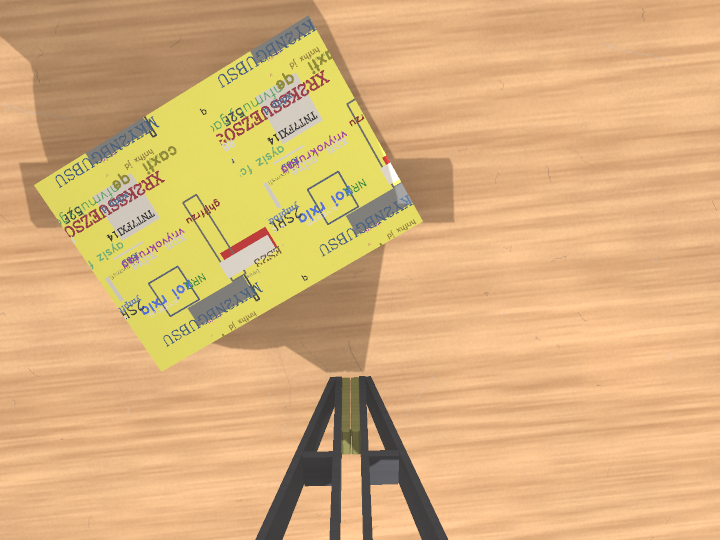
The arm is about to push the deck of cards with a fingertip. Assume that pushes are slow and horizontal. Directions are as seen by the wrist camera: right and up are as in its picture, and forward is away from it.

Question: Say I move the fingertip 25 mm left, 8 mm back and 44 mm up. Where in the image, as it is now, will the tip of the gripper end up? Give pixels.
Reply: (263, 243)

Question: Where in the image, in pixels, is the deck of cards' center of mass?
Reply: (237, 202)

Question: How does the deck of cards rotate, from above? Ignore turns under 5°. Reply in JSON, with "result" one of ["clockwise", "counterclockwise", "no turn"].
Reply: {"result": "no turn"}

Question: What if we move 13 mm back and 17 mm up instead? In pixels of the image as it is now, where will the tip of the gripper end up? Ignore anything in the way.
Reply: (349, 339)

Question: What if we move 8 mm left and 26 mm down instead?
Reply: (324, 473)

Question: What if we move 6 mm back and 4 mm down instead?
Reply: (350, 407)

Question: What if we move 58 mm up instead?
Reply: (350, 197)

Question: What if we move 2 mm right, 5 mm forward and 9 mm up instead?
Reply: (356, 356)
